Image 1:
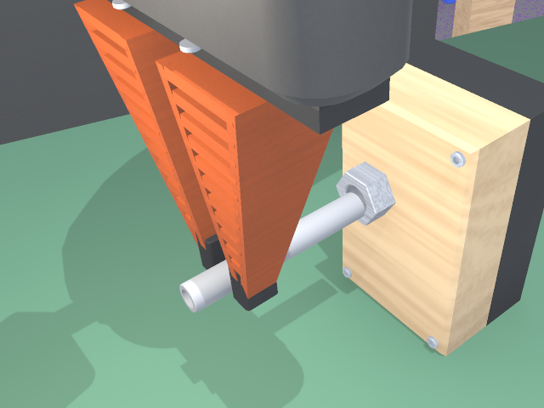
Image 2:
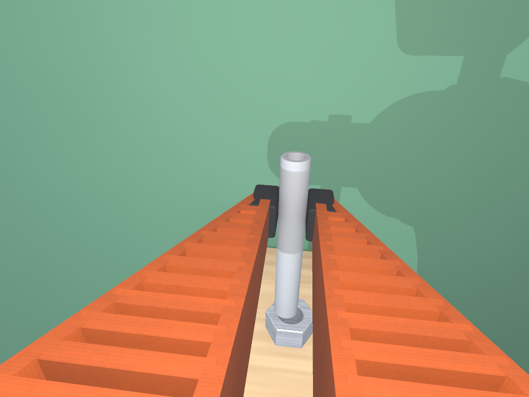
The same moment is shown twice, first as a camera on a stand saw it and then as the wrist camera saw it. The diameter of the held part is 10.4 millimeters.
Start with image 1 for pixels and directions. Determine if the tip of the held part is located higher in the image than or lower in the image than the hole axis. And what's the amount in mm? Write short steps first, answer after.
Leading end at (354, 205), hole at (355, 199)
Gap along the axis ≈ 2.1 mm
Pushed straight in, it lands at (359, 202)
Its miss has a component of 4.9 px toward the bottom of the picture
Scale that way ≈ 2.69 px/mm
Offset = 4.9 / 2.69 = 1.8 mm
Answer: 1.8 mm lower
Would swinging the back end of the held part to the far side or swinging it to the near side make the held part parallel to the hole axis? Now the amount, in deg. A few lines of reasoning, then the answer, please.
If it were straight, the held part would be seen about 59° from end-on
It's seen about 58° from end-on
Its back end leans 59 - 58 = 1° to the near side, so its leading end points to the far side
Answer: 1° to the far side
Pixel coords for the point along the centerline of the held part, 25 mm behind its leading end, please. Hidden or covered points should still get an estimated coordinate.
(302, 234)
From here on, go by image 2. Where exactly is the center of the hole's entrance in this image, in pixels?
(290, 313)
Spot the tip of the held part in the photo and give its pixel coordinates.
(285, 309)
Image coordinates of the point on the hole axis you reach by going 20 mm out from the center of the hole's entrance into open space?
(293, 278)
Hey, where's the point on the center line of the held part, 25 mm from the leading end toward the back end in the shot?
(288, 265)
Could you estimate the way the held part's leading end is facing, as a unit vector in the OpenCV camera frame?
[-0.02, 0.87, 0.48]
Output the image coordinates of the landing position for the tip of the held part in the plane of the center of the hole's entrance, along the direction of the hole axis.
(285, 312)
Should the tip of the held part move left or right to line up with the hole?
Right
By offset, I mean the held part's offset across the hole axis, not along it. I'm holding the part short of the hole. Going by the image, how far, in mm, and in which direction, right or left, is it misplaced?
2.3 mm, left
